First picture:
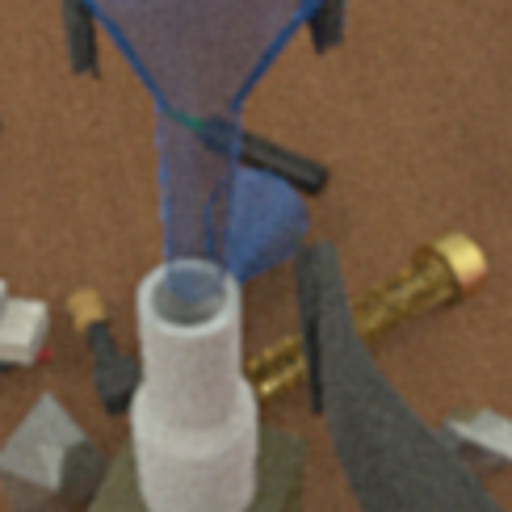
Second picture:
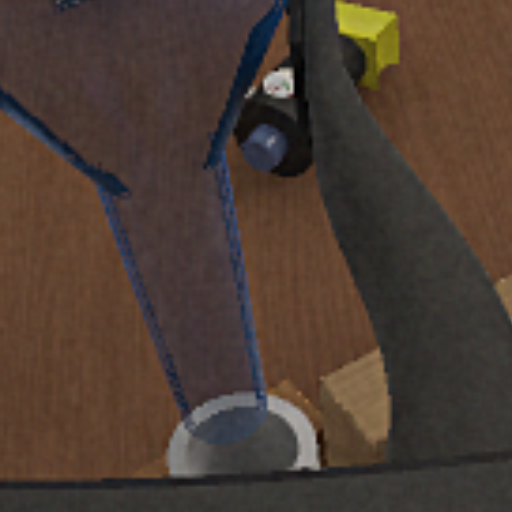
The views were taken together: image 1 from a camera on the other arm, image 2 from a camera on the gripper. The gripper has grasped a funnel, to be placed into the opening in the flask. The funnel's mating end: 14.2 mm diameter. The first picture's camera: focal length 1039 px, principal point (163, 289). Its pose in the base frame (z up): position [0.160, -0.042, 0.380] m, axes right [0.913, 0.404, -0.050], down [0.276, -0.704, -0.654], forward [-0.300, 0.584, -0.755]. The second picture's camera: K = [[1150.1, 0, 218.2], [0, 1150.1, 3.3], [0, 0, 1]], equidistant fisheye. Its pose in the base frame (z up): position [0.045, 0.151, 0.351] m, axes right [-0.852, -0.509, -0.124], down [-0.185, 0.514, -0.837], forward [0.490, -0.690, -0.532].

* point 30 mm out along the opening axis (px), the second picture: (213, 303)
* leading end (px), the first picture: (195, 279)
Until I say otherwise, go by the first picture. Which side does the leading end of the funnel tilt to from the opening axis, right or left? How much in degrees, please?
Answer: 2° left
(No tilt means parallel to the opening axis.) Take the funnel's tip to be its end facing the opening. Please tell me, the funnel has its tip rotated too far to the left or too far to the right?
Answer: Too far to the left.
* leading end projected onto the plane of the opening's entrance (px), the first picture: (196, 303)
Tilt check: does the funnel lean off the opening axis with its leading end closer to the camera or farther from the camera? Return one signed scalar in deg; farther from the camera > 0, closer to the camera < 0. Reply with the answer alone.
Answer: 0
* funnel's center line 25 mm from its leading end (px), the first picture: (197, 183)
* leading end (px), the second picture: (224, 409)
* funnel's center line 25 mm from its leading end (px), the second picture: (190, 280)
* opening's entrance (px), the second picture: (241, 450)
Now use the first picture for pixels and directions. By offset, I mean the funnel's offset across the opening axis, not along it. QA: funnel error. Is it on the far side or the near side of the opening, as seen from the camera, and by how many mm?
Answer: Near side, 1.7 mm
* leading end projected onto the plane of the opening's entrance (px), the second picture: (231, 440)
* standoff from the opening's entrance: 7.2 mm
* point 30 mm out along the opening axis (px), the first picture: (182, 187)
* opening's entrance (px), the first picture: (188, 297)
